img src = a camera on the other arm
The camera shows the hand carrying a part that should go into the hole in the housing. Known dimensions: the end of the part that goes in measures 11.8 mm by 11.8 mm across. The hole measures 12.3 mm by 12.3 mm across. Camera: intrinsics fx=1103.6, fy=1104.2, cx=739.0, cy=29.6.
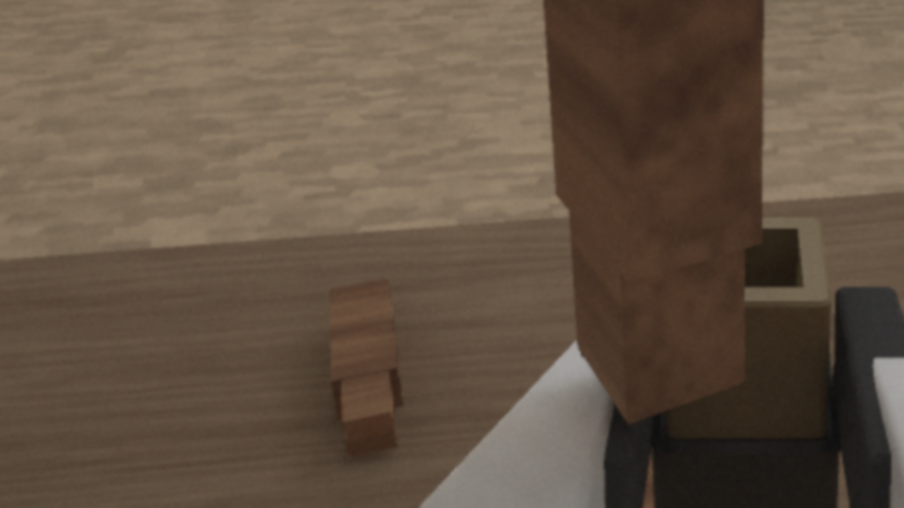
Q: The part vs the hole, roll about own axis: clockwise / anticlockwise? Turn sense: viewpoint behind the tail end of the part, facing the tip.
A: anticlockwise
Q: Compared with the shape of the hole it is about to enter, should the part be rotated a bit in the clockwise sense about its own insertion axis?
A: Yes
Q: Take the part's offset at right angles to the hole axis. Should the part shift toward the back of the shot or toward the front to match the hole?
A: Toward the back
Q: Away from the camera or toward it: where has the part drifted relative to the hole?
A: Toward it
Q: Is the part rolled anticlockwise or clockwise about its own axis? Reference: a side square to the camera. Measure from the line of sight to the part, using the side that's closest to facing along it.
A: anticlockwise
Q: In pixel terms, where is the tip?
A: (659, 368)
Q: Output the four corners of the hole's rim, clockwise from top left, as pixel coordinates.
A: (692, 228), (798, 228), (803, 288), (688, 288)
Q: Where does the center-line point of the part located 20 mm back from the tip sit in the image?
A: (653, 180)
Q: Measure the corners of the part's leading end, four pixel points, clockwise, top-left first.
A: (581, 354), (686, 320), (740, 383), (628, 424)
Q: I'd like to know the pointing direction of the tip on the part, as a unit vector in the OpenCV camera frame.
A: [0.00, 0.94, 0.35]
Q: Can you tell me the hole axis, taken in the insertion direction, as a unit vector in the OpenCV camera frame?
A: [0.00, 0.94, 0.35]
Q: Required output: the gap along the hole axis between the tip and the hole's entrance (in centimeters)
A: 0.0 cm
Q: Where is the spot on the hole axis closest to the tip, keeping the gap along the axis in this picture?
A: (745, 255)
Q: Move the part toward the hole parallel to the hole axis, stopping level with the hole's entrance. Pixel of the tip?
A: (659, 370)
